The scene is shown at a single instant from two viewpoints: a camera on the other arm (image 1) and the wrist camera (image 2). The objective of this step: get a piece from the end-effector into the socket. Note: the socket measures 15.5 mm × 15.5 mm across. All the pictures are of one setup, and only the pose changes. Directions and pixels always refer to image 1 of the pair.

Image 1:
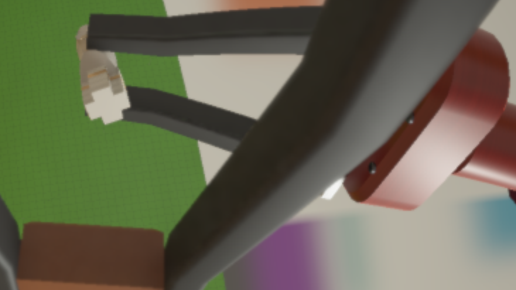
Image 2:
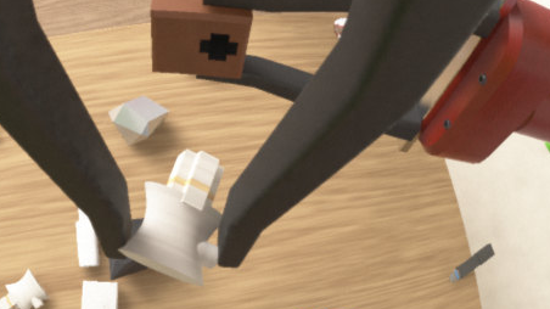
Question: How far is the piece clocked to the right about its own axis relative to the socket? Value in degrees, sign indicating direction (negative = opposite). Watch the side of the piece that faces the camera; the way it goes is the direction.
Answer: -21
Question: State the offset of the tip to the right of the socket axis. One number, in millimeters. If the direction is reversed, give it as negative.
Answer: 0.2
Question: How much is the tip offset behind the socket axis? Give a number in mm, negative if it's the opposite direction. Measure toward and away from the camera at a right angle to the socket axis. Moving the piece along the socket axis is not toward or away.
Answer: 5.3
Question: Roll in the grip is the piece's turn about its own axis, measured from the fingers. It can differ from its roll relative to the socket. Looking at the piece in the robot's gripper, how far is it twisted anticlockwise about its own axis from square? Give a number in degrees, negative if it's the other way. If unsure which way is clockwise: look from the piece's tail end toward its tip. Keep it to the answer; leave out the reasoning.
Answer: -20
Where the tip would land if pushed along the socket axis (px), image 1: [99, 251]
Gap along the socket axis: 55.7 mm

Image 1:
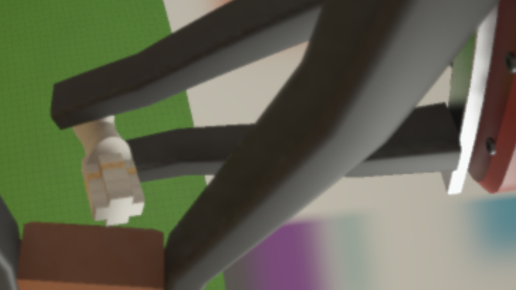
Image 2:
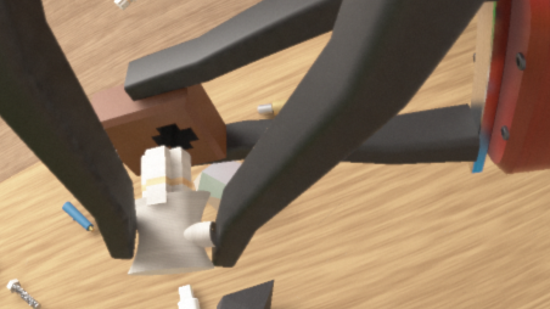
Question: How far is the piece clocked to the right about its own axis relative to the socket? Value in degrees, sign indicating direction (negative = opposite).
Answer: 2
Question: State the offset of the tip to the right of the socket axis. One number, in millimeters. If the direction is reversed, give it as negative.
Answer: 5.2
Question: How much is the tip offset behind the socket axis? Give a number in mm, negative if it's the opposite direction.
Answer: 0.4
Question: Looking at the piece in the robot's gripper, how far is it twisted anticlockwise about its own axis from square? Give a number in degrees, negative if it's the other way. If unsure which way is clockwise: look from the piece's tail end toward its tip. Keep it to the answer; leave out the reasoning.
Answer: 28
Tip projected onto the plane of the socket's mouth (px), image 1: [118, 244]
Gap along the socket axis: 10.5 mm

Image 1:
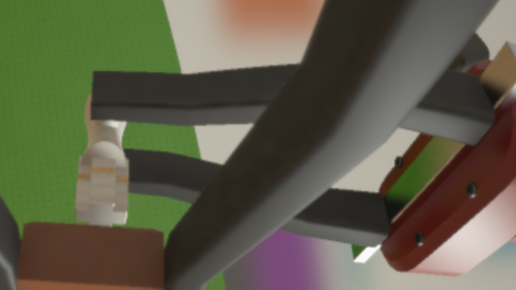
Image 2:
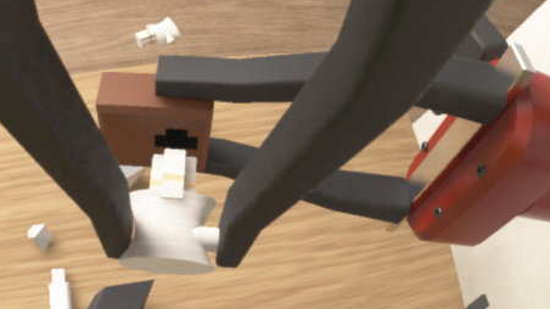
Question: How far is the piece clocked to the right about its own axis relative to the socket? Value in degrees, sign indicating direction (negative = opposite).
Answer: 0
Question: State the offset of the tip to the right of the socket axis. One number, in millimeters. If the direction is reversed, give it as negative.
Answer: 0.0
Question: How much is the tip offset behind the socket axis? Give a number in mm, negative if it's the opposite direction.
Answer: 0.0
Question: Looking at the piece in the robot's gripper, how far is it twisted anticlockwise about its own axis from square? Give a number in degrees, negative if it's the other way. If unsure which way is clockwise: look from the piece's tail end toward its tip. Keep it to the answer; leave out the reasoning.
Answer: 0
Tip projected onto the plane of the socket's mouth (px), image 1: [99, 242]
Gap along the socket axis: 8.2 mm

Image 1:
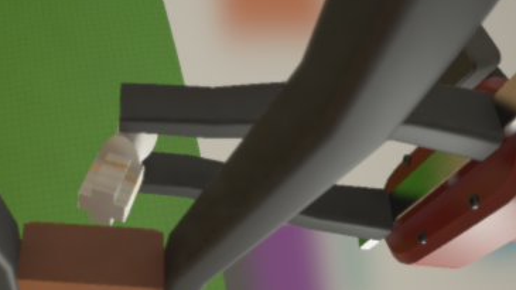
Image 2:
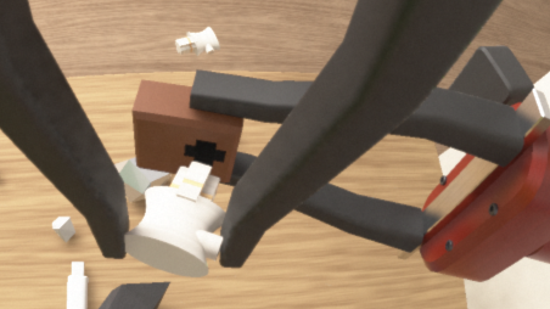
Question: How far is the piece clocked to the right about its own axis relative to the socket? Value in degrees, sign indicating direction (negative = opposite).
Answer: 0
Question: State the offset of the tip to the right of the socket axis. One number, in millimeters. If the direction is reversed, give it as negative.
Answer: 0.0
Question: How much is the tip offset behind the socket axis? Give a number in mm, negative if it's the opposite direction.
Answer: 0.3
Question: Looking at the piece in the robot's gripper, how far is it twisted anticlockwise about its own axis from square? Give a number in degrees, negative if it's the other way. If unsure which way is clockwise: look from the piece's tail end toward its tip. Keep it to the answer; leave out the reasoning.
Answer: -3
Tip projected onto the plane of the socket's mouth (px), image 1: [99, 243]
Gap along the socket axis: 11.5 mm

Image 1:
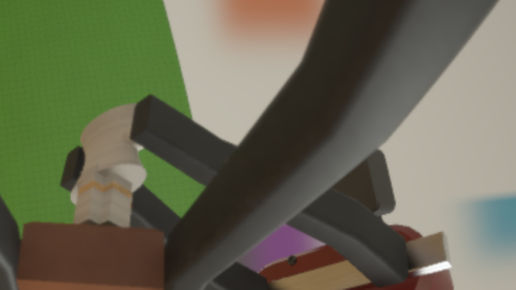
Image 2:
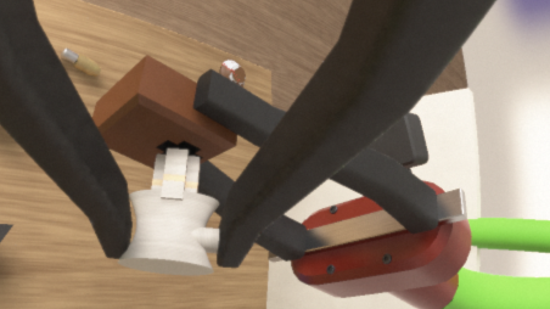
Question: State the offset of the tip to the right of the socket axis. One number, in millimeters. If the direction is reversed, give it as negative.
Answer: 0.2
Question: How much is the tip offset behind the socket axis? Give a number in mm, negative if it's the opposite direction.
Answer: 0.0
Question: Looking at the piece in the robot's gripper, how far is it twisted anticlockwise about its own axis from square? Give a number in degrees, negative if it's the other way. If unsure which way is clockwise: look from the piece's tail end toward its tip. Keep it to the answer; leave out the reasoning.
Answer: 4
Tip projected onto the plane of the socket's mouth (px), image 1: [100, 242]
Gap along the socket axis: 3.3 mm

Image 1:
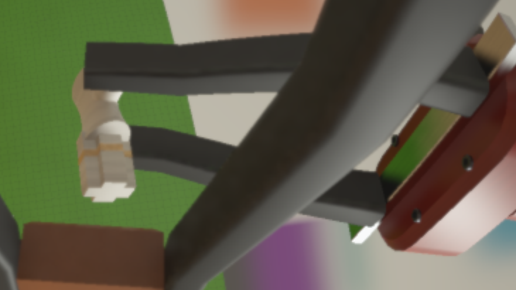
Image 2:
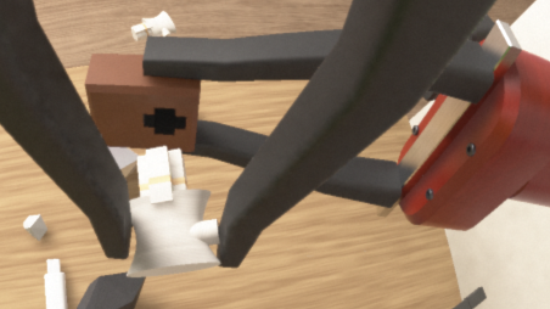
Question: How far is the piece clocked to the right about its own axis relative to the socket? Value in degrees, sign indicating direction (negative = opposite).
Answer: 13
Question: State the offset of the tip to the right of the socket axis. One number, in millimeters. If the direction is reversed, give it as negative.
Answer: 2.1
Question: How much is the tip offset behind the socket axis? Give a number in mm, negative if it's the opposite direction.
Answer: 0.1
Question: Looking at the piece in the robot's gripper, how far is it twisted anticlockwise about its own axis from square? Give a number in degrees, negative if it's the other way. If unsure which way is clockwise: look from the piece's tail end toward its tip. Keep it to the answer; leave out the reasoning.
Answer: 12
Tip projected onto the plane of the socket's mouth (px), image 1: [106, 243]
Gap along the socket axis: 16.7 mm
